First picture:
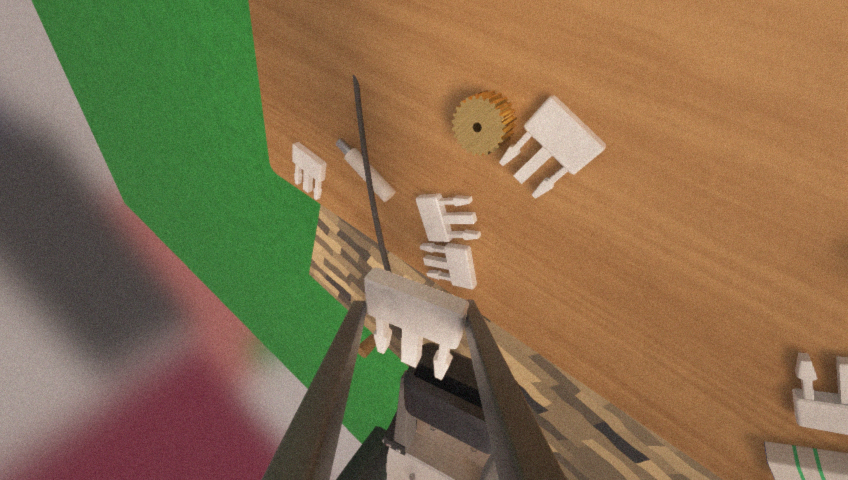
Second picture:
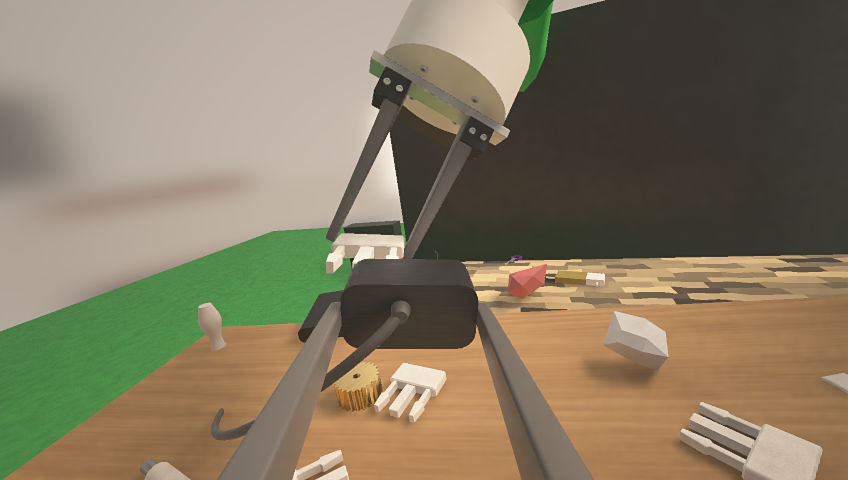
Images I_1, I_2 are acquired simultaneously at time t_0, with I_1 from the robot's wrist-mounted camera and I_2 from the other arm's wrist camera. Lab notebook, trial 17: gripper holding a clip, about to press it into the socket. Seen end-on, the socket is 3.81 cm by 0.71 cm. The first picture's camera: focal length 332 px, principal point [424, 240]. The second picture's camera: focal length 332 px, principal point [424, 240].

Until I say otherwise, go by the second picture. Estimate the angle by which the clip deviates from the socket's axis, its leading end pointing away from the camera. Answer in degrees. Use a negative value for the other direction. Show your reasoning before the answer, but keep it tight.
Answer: Leading end at [360, 268]
30 mm back along its center line: [368, 250]
If it were straight, that would be at [367, 247]
The difference has a component of 2.4 px further from the camera
At about 1.6 px/mm, that's 2.4 / 1.6 = 1.5 mm
Its rear end leans asin(1.5 / 30) = 3° that way, so its leading end points nearer to the camera
Answer: -3
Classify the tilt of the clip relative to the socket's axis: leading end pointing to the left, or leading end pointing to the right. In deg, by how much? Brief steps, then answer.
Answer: Leading end at [360, 268]
30 mm back along its center line: [368, 250]
If it were straight, that would be at [367, 247]
The difference has a component of 1.0 px to the right
At about 1.74 px/mm, that's 1.0 / 1.74 = 0.6 mm
Its rear end leans asin(0.6 / 30) = 1° that way, so its leading end points to the left
Answer: 1 deg left
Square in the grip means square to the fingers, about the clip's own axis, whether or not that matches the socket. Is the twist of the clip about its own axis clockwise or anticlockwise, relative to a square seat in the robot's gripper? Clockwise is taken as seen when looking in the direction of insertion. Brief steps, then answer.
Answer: Across its leading end, its midline runs from [325, 267] to [393, 269]
Square in the fingers, that would run from [328, 253] to [390, 282]
So it's rolled about 25° clockwise
Answer: clockwise
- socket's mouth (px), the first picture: [452, 386]
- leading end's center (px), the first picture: [411, 359]
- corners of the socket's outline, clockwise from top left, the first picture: [419, 362], [493, 397], [489, 411], [412, 375]
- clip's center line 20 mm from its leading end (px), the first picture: [412, 334]
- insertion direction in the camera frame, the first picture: [-0.03, 0.74, 0.67]
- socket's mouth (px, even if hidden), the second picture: [402, 278]
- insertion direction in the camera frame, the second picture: [0.03, 0.33, -0.94]
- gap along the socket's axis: 8.7 mm
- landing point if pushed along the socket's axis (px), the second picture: [357, 276]
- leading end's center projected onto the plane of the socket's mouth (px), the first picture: [411, 368]
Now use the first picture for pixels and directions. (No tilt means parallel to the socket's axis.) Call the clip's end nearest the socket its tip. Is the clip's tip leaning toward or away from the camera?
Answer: It's leaning toward the camera.
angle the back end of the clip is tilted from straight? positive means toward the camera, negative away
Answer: -3°
